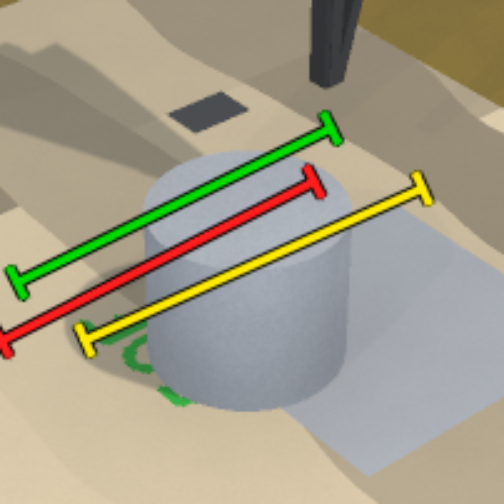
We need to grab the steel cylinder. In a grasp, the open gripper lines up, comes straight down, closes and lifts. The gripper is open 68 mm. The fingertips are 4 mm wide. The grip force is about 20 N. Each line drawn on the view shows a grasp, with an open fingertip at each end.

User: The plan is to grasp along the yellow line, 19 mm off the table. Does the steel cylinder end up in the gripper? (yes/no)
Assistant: yes
